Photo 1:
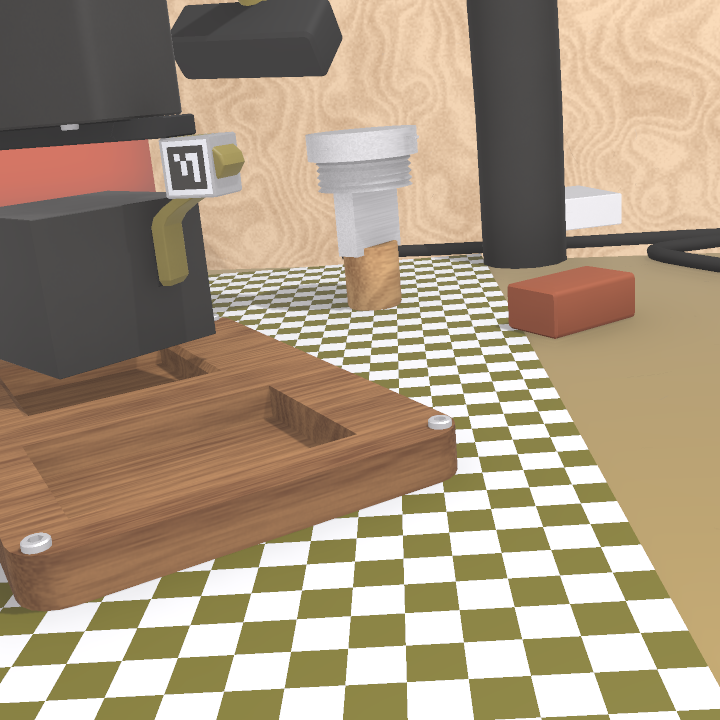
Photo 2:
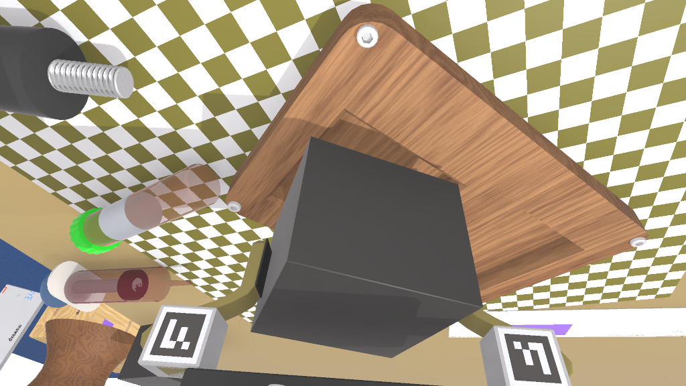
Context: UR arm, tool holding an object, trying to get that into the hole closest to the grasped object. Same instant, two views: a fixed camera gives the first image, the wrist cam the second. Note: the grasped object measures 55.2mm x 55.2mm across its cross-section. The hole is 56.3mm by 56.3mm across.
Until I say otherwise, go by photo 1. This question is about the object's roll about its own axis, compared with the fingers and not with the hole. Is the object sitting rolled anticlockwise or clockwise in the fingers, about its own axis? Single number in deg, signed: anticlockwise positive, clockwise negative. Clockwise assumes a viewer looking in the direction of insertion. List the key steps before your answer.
Across its leading end, its midline runs from (17, 365) to (169, 324)
Square in the fingers, that would run from (37, 368) to (149, 321)
So it's rolled about 21° clockwise
So: -21
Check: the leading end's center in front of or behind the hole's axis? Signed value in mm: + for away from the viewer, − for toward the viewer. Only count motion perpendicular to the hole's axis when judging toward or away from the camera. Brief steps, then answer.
Photo 1: leading end at (98, 343), hole at (101, 370)
Photo 2: leading end at (357, 206), hole at (361, 193)
Let g be the gap along the axis, d the offset away from photo 1's camera, and s the offset to the right in photo 1
s ≈ 0.3 mm
In photo 1 it looks 9.0 mm out along the axis: 0.97 g + 0.26 d = 9.0
In photo 2 it looks 5.5 mm out along the axis: 0.76 g - 0.49 d - 0.44 s = 5.5
Solving: g = 8.7 mm, d = 2.0 mm
So: +2.0
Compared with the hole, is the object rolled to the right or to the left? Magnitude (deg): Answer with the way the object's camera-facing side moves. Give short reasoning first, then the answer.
Across its leading end, its midline runs from (17, 365) to (169, 324)
Matched to the hole, that would run from (10, 361) to (178, 327)
So it's rolled about 15° to the right
So: 15° right
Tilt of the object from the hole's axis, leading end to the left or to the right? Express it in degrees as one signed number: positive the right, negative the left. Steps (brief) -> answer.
Leading end at (98, 343)
30 mm back along its center line: (82, 253)
If it were straight, that would be at (82, 253)
The difference has a component of 0.0 px to the right
At about 3.27 px/mm, that's 0.0 / 3.27 = 0.0 mm
Its back end leans asin(0.0 / 30) = 0° that way
So: 0
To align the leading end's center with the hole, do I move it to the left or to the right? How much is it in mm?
0.3 mm left
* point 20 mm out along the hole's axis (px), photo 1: (91, 311)
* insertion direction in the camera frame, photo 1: [0.08, 0.96, 0.28]
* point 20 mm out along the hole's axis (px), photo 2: (359, 233)
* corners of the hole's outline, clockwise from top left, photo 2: (345, 115), (460, 187), (371, 244), (270, 198)
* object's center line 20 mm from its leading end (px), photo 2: (355, 250)
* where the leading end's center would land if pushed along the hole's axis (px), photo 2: (358, 190)
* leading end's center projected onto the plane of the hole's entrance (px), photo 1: (102, 369)
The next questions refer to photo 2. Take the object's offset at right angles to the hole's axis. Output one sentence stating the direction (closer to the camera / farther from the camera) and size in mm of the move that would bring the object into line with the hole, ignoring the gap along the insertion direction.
Move it 1.8 mm farther from the camera.
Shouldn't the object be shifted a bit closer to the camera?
No
